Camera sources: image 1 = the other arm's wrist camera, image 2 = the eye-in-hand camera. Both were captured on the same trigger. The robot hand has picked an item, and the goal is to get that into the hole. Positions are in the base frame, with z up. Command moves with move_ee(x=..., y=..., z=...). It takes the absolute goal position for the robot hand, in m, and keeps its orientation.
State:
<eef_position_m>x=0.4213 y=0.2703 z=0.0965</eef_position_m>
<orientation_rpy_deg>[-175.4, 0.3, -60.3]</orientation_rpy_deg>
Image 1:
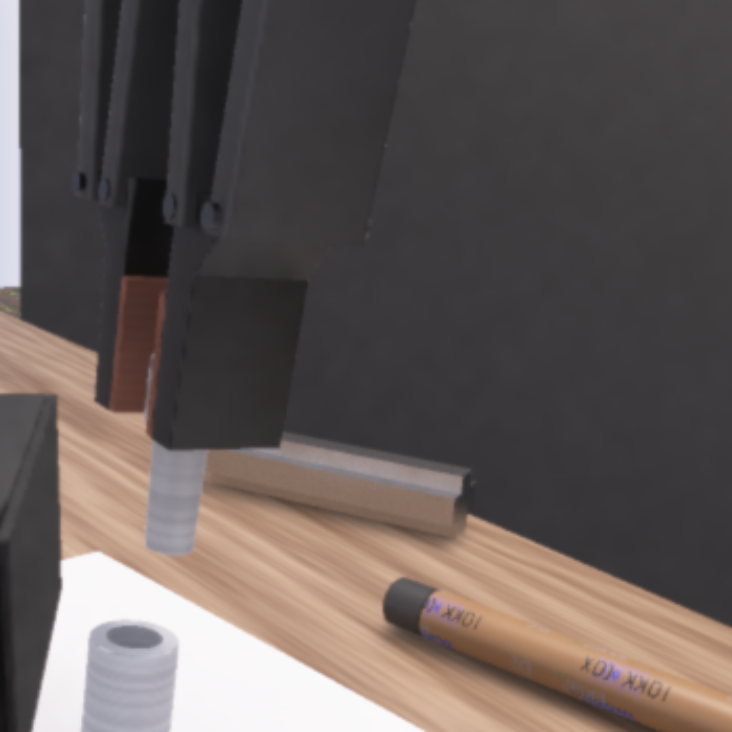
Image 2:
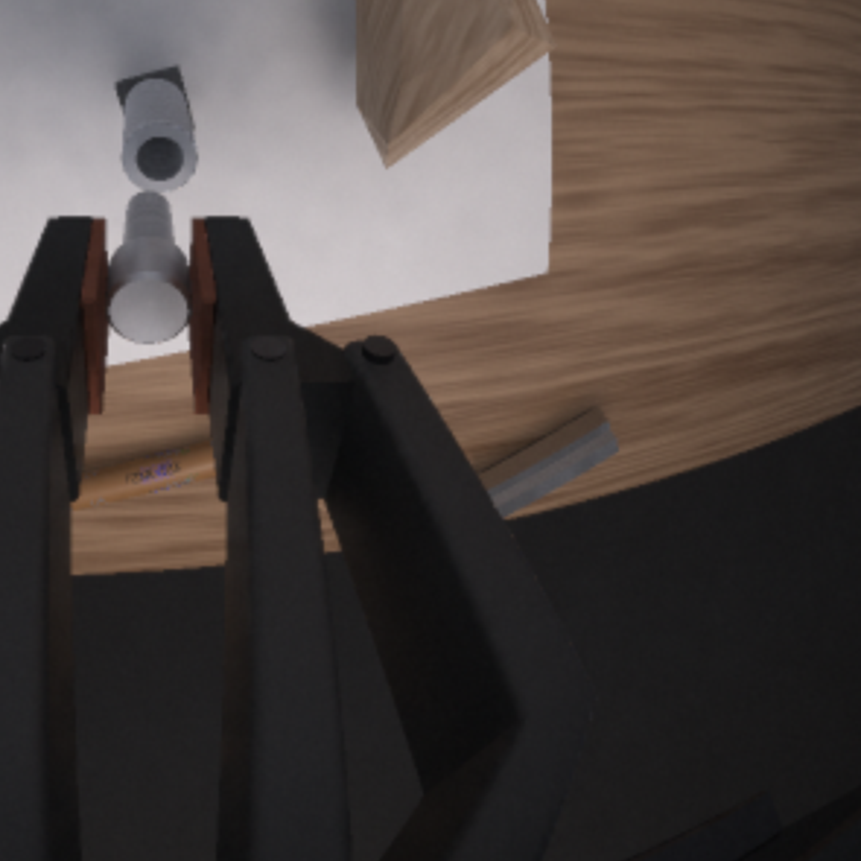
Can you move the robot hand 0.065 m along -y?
move_ee(x=0.4213, y=0.2053, z=0.0965)
